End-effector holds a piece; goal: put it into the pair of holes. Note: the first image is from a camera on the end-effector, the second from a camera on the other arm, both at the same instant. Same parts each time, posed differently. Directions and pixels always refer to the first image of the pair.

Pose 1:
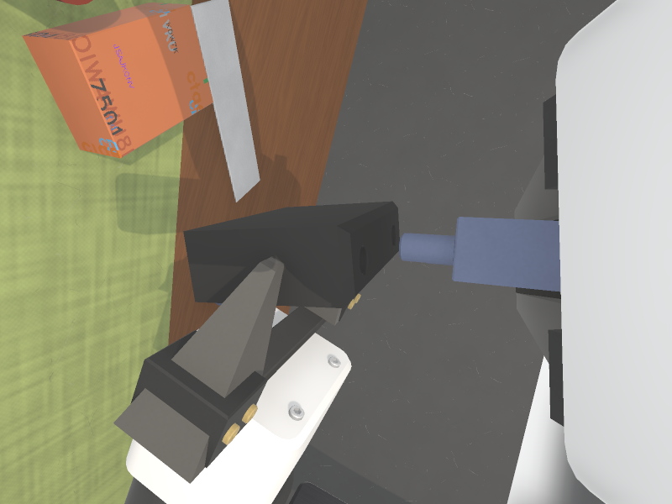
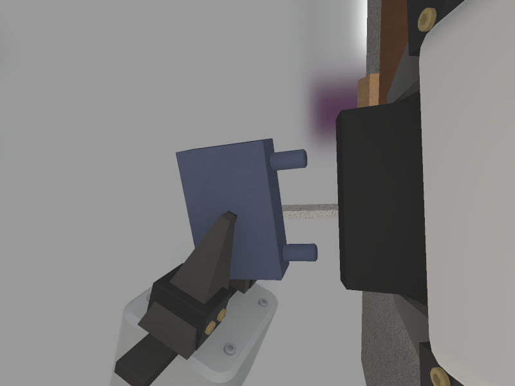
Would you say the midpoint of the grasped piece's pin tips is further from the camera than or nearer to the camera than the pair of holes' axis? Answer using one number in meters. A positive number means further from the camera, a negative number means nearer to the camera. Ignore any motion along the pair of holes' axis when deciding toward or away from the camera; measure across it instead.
-0.0025
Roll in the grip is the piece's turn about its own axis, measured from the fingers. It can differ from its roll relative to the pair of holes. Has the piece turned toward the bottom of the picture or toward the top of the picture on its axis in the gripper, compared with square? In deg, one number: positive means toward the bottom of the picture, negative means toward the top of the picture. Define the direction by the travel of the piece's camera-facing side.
-1

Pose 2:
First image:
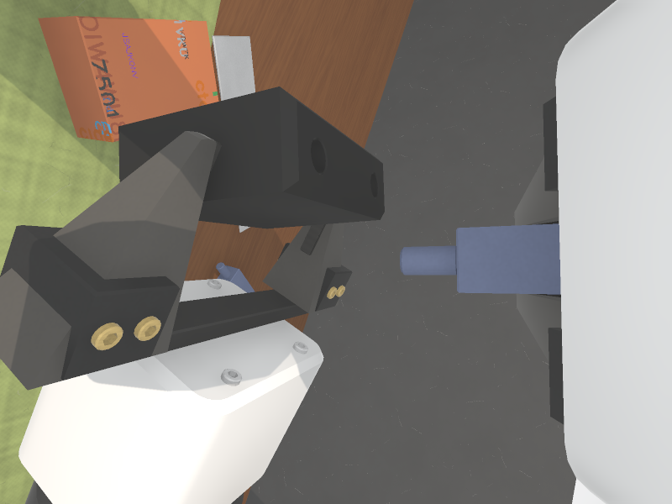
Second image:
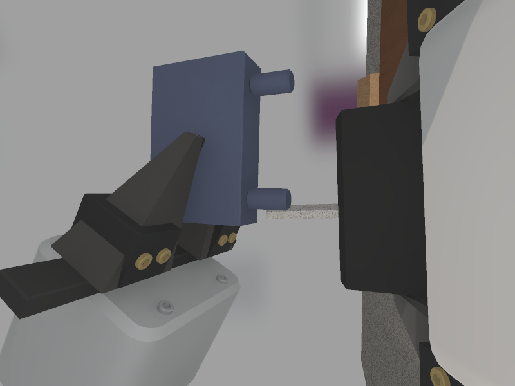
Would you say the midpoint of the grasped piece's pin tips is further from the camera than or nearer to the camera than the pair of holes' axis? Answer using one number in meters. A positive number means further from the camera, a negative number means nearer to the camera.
0.0160
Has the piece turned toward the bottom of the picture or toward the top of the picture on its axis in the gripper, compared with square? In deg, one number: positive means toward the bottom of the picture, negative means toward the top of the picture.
0

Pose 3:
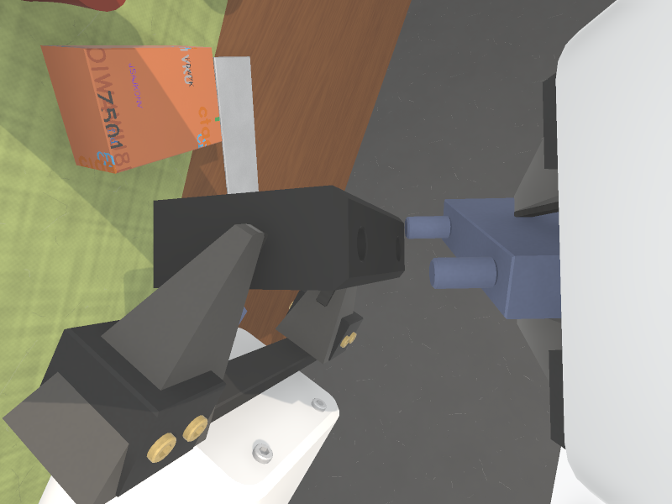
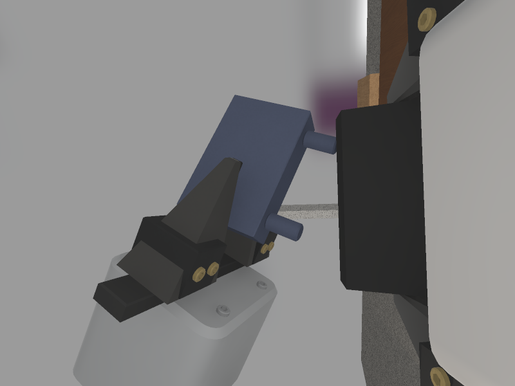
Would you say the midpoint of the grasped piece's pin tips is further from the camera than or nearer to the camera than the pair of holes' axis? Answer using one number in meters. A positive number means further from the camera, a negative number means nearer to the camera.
0.0042
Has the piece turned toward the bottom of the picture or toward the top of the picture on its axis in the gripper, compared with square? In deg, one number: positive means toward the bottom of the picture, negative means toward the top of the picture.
21

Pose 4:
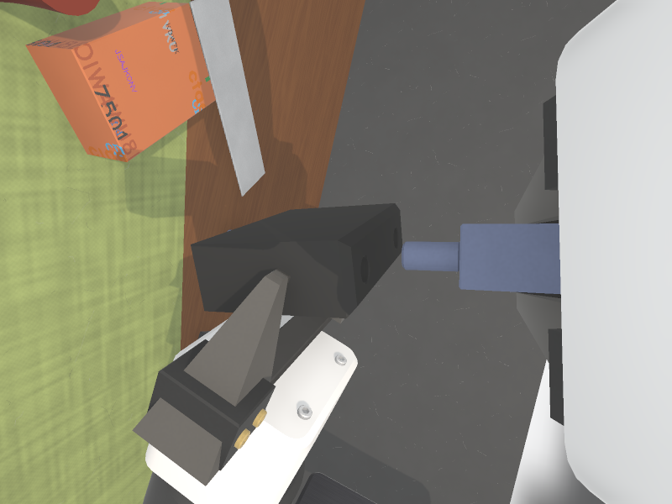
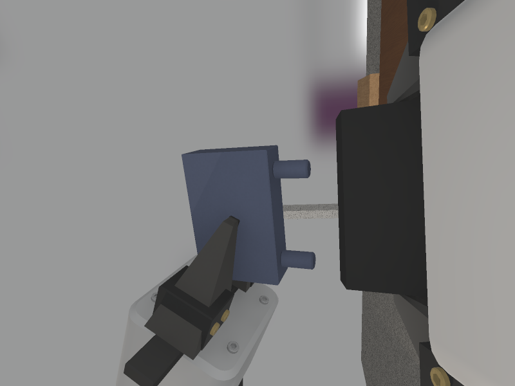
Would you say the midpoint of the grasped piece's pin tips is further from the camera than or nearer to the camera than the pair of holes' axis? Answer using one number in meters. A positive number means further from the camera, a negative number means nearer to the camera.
-0.0064
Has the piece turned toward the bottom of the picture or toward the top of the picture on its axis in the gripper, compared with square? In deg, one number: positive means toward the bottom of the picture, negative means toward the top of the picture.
0

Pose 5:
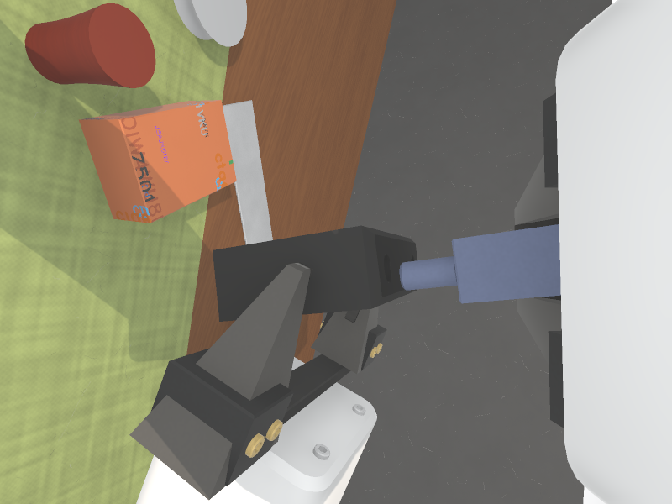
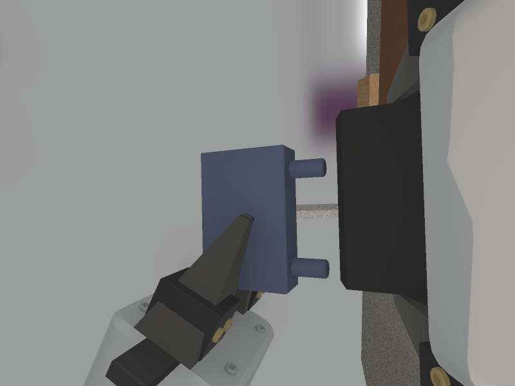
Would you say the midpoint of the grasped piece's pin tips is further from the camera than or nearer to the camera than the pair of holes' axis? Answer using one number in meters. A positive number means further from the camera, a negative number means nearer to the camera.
-0.0069
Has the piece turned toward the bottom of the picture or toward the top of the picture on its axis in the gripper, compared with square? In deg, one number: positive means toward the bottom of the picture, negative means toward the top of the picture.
0

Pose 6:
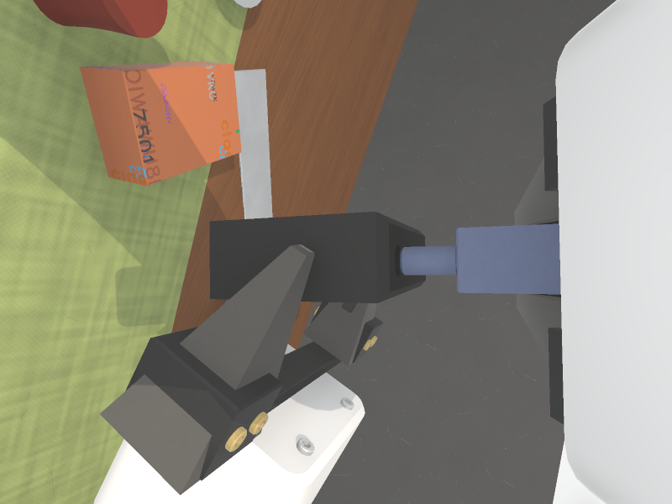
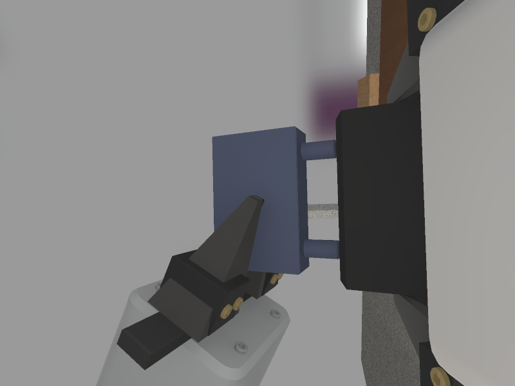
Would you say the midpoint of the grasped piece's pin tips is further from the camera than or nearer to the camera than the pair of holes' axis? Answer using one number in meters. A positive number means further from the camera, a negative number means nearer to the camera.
0.0000
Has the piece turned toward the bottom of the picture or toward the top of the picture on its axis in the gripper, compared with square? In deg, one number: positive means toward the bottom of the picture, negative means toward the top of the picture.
0
